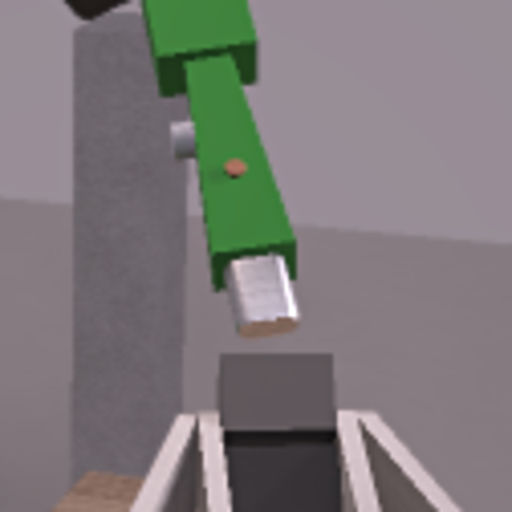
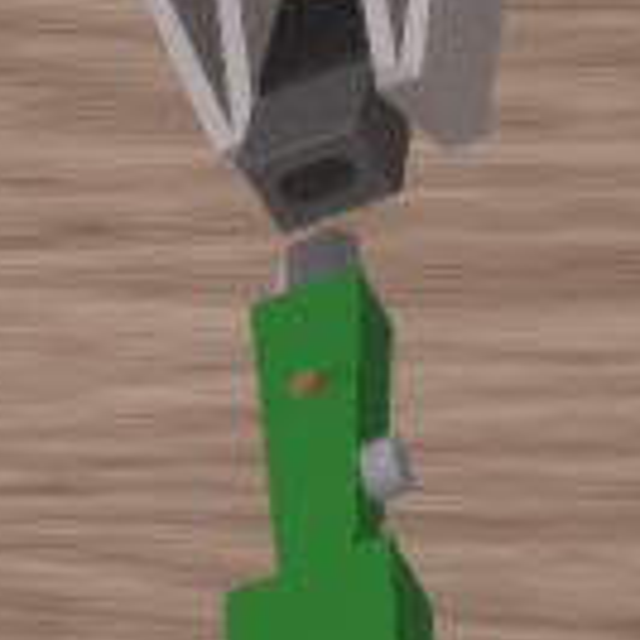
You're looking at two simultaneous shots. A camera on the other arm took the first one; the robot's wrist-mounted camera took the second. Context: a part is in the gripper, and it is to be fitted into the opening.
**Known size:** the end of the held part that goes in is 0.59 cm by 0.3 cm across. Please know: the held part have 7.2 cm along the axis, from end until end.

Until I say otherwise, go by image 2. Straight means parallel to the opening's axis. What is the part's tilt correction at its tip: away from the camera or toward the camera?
The tip needs 3.4° toward the camera.
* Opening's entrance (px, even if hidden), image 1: (273, 371)
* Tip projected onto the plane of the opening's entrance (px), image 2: (330, 198)
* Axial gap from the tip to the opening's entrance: 5.9 mm
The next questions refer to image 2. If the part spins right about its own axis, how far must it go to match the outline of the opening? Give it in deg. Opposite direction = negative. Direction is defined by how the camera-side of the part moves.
-3.6
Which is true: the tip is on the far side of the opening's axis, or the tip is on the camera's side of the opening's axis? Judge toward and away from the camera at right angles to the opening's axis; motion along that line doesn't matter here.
Far side
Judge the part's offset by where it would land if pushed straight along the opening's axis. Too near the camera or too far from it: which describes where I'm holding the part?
Too far from it.
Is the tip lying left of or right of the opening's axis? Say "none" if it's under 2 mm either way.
none
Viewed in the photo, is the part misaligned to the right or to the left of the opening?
Right
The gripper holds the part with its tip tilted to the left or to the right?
The tip is tilted to the left.
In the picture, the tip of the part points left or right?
left
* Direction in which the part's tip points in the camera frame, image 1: [0.14, 0.82, -0.55]
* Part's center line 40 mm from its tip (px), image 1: (196, 18)
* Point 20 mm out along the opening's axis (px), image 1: (264, 195)
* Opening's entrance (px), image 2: (318, 181)
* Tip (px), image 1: (268, 328)
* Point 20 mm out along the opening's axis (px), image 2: (279, 371)
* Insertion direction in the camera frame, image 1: [0.00, 0.85, -0.53]
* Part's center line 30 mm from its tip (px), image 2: (328, 564)
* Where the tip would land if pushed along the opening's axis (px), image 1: (271, 382)
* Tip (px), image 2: (320, 251)
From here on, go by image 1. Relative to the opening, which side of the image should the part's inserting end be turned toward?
Left
